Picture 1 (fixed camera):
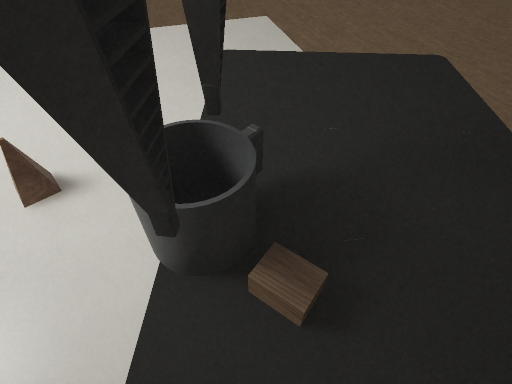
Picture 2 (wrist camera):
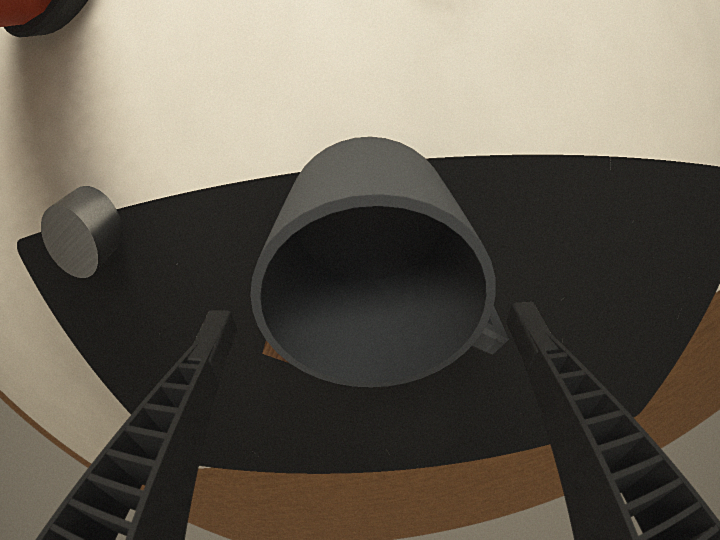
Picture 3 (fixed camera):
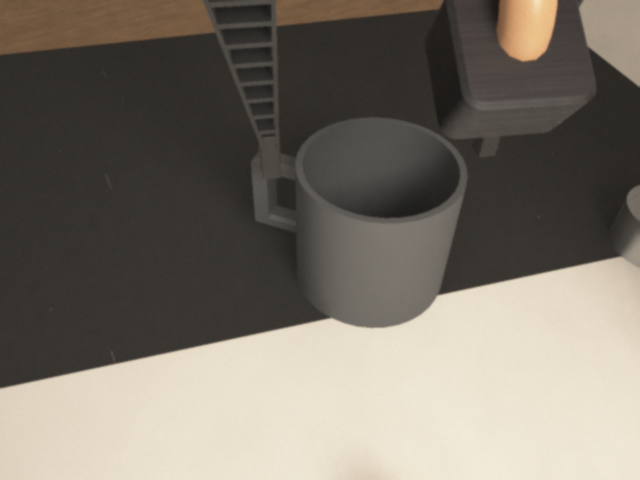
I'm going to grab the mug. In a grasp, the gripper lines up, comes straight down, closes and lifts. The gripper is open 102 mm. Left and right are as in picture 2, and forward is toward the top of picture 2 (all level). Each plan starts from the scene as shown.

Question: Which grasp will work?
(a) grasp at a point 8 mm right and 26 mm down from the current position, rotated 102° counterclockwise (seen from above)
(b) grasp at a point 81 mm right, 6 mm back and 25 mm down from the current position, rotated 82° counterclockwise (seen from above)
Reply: (a)
